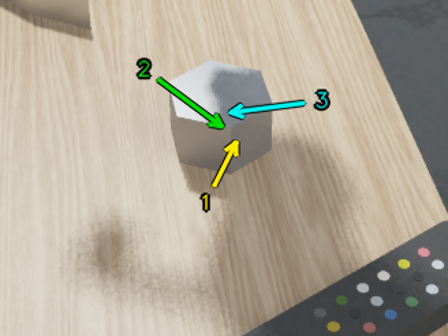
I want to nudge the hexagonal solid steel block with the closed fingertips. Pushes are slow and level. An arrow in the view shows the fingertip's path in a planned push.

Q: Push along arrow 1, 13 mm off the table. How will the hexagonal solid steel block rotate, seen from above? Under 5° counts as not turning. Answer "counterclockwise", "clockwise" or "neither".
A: counterclockwise
